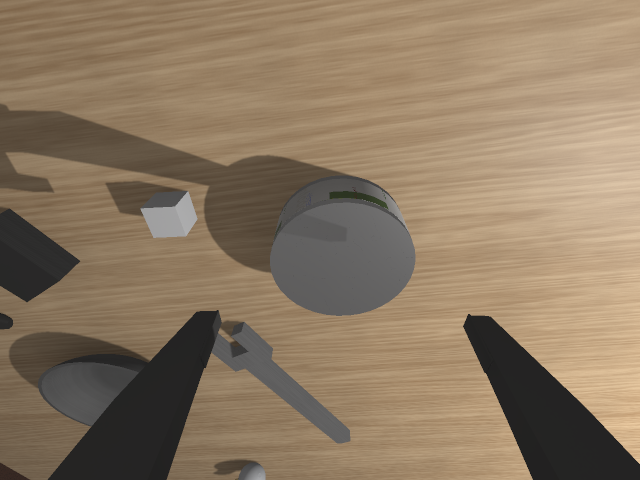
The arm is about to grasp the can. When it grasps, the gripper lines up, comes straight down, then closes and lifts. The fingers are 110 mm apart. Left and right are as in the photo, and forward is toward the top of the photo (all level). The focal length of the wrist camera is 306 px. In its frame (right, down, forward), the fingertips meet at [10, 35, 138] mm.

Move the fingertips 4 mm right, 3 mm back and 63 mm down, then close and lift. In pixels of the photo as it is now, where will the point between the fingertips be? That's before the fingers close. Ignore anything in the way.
[343, 242]

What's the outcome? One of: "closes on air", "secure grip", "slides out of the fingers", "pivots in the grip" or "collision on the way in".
secure grip

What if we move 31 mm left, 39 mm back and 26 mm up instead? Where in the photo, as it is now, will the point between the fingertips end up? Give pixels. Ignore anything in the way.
[272, 419]

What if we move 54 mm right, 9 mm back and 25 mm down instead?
[442, 293]
